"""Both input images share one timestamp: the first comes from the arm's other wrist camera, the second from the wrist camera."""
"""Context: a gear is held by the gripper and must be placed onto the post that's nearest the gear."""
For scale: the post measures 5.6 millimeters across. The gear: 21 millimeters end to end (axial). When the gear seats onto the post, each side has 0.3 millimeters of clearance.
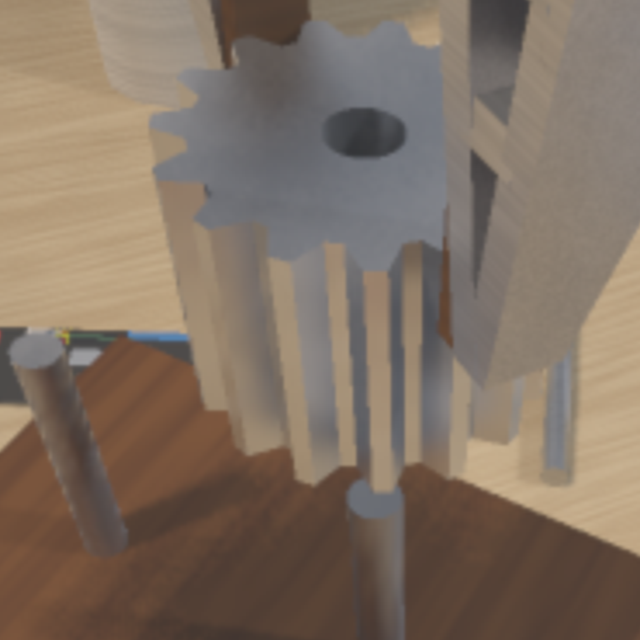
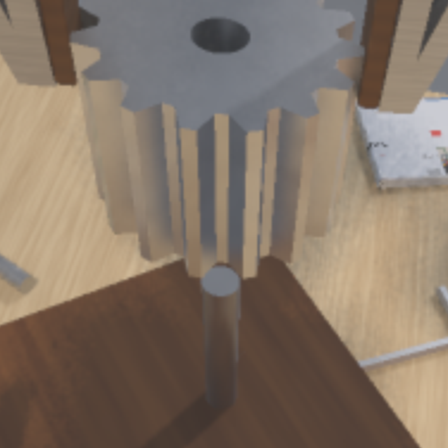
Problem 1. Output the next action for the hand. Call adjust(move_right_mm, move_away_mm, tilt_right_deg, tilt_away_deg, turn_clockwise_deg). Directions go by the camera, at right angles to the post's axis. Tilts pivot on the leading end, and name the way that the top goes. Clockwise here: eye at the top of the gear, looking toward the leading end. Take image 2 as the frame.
adjust(-0.1, -0.3, 0, 0, 0)
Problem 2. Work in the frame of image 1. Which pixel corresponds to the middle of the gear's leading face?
(372,360)
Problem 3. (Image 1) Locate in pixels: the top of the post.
(374,497)
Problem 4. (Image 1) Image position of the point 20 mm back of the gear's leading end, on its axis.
(364,147)
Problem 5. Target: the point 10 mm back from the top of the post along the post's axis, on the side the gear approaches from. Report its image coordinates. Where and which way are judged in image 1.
(371,426)
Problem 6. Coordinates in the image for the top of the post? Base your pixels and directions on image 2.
(220,281)
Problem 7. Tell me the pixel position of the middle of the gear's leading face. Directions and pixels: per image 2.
(221,188)
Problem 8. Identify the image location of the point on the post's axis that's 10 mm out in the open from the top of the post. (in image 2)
(220,233)
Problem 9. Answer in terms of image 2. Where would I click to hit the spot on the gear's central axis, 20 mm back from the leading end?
(220,45)
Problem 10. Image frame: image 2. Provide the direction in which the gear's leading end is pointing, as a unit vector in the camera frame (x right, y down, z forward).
[-0.10, 0.52, 0.85]
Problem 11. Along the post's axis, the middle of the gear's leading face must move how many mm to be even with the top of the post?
18.0 mm
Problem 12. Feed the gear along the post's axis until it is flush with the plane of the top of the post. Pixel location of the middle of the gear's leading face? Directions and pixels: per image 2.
(221,279)
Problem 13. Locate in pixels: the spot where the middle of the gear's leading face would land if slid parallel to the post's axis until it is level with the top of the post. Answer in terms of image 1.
(377,496)
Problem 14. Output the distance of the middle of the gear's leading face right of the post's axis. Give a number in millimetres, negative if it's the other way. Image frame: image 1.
+0.3
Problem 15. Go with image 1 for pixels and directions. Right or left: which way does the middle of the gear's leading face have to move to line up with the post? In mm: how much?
left, 0.3 mm
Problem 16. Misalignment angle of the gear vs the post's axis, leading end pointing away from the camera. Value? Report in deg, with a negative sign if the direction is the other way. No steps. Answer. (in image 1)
0.0
